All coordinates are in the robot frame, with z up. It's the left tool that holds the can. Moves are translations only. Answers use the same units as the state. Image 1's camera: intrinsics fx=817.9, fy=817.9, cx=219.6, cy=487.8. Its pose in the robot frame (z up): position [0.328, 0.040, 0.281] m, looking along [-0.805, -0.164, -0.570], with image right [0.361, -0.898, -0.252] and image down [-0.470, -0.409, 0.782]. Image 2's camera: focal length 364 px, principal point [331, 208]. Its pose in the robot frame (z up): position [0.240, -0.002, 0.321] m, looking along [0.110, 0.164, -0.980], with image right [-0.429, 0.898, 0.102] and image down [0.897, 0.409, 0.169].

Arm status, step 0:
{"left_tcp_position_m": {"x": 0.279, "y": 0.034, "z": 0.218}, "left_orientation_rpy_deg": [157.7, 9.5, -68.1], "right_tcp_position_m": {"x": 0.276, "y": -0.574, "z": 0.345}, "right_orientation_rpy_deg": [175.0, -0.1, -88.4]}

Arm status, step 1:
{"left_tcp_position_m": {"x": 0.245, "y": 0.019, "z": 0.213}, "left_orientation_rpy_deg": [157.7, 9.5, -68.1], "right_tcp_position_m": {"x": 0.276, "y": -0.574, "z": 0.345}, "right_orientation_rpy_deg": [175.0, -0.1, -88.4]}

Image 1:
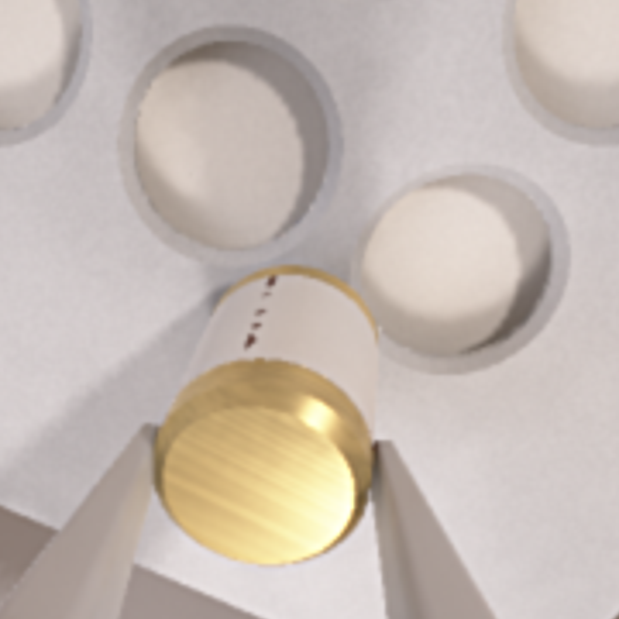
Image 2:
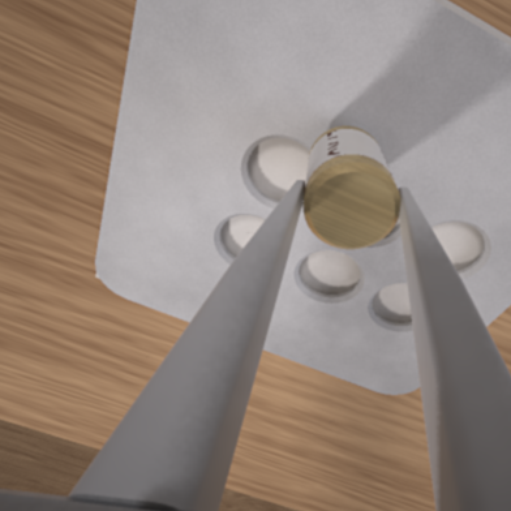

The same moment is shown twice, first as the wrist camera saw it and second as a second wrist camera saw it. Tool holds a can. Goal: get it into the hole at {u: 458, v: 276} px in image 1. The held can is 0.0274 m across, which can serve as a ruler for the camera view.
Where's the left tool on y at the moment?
0.019
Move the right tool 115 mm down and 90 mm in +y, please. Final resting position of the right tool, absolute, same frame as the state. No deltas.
{"x": 0.276, "y": -0.484, "z": 0.230}
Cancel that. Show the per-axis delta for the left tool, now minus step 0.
{"x": -0.034, "y": -0.015, "z": -0.005}
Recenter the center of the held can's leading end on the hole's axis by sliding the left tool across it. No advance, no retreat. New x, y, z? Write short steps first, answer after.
Now at {"x": 0.245, "y": 0.019, "z": 0.213}
Move by {"x": 0.018, "y": -0.019, "z": -0.008}
x: 0.245 + 0.018 = 0.263
y: 0.019 - 0.019 = 0.000
z: 0.213 - 0.008 = 0.205
Final answer: {"x": 0.263, "y": 0.000, "z": 0.205}
